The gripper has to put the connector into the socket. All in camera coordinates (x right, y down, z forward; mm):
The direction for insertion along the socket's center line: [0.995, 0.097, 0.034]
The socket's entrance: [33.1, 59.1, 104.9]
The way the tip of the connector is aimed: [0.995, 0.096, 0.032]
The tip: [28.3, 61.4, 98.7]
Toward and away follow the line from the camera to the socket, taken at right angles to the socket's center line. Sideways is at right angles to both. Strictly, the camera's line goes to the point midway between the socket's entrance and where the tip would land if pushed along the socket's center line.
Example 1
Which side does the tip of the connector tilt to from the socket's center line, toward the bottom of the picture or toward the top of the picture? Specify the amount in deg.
0.0°

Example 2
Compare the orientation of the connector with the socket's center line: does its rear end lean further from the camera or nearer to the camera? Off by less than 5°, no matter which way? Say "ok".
ok

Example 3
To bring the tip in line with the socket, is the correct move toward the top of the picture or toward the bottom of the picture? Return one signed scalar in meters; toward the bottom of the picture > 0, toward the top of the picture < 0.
-0.0054

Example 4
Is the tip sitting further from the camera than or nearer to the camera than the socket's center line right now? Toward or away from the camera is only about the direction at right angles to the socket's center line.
nearer
